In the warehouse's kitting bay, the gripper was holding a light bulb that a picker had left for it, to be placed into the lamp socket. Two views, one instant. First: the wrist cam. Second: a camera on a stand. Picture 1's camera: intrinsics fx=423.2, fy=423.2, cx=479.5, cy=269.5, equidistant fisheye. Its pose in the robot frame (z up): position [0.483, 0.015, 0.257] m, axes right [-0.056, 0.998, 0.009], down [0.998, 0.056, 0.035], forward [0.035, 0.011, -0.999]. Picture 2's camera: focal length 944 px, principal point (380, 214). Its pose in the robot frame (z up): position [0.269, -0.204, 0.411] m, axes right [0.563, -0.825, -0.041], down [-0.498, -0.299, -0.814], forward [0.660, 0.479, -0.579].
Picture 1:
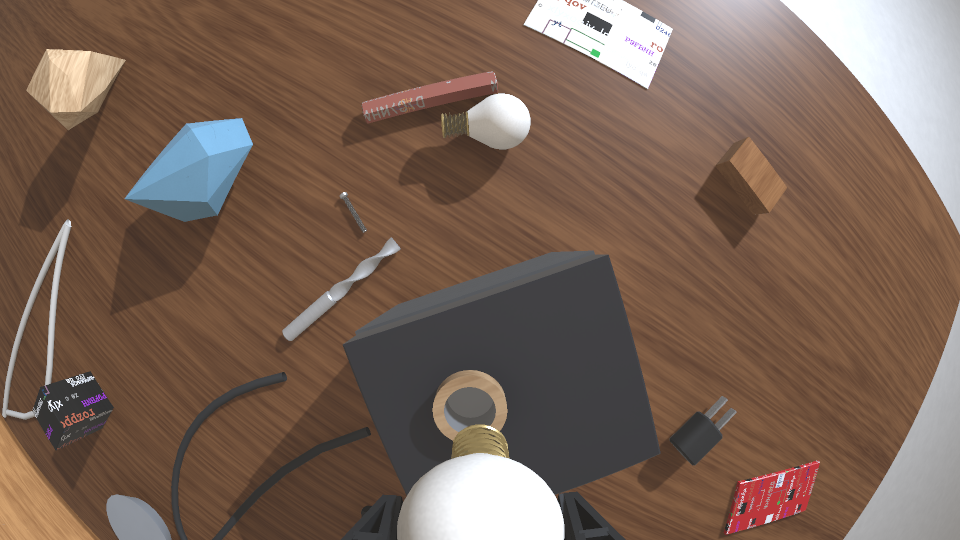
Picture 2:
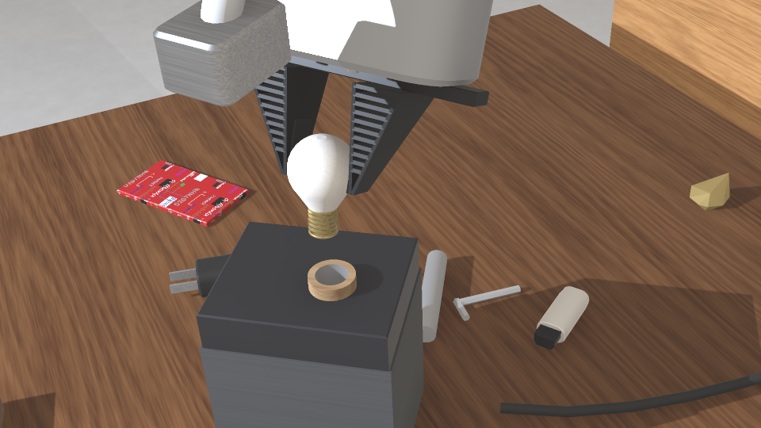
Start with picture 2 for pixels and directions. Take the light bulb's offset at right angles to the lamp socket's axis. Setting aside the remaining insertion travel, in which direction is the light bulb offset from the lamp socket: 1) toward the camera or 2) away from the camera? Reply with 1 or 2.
2
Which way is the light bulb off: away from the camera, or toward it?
away
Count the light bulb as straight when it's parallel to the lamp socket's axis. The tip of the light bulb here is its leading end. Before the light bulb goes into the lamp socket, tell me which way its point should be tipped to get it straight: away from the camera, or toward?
Away
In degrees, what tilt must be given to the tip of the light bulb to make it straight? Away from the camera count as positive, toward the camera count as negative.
+4°
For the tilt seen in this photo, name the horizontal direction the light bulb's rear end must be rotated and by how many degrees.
Left, 4°
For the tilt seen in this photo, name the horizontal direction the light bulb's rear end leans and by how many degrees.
Right, 4°
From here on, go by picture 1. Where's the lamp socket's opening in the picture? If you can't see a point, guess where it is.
(469, 411)
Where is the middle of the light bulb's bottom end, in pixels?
(480, 446)
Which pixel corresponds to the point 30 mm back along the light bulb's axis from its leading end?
(480, 526)
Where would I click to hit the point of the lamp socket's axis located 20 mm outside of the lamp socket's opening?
(468, 438)
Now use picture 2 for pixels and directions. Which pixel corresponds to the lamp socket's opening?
(331, 274)
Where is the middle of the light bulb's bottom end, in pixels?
(323, 231)
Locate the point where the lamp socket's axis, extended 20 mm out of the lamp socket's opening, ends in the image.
(328, 240)
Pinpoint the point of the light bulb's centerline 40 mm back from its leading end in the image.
(321, 152)
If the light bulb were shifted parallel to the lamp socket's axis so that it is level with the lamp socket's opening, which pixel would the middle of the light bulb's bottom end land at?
(327, 272)
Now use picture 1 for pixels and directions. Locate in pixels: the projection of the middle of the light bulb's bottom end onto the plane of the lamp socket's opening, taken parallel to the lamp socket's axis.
(479, 413)
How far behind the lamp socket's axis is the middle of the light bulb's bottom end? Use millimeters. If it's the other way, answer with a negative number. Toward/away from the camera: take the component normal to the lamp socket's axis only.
0.6
